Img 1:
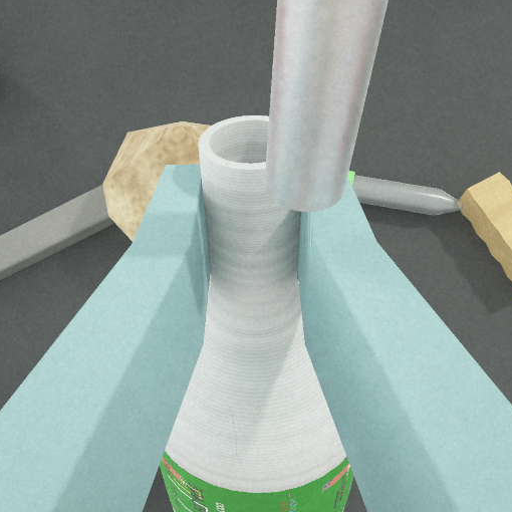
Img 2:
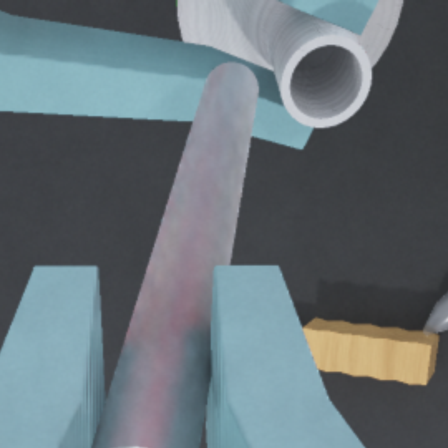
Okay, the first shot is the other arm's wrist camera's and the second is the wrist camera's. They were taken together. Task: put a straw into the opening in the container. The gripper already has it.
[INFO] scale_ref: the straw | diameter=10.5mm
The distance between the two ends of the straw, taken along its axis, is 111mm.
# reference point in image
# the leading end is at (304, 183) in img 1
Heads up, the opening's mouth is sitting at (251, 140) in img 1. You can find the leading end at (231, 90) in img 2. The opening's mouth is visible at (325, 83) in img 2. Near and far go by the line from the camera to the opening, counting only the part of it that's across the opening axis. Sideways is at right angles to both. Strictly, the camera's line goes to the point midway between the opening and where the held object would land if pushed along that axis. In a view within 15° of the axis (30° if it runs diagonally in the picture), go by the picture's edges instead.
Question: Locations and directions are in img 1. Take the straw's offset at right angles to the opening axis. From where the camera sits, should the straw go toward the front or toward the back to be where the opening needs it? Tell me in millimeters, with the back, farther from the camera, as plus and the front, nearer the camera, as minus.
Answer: +16.8 mm
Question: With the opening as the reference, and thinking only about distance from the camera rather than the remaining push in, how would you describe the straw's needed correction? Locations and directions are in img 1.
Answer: Further from the camera
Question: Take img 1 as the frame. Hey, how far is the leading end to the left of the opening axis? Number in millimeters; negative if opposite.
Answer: -7.7
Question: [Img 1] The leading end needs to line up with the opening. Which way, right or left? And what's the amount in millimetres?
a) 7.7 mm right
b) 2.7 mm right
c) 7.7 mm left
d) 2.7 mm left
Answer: c
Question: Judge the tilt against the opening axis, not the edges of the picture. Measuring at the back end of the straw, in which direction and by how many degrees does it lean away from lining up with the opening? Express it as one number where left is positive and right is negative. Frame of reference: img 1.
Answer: -3.0°
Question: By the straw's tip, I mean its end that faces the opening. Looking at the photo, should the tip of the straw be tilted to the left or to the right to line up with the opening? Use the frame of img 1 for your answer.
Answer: To the right.
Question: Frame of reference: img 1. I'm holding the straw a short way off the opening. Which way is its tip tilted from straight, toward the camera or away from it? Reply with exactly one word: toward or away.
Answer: away
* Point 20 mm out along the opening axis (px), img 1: (249, 7)
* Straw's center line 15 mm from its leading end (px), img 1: (319, 80)
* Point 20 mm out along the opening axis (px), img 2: (342, 121)
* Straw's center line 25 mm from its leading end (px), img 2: (219, 140)
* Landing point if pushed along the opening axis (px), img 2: (230, 85)
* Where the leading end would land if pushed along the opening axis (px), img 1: (303, 202)
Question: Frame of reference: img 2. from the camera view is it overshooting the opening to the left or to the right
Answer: to the left
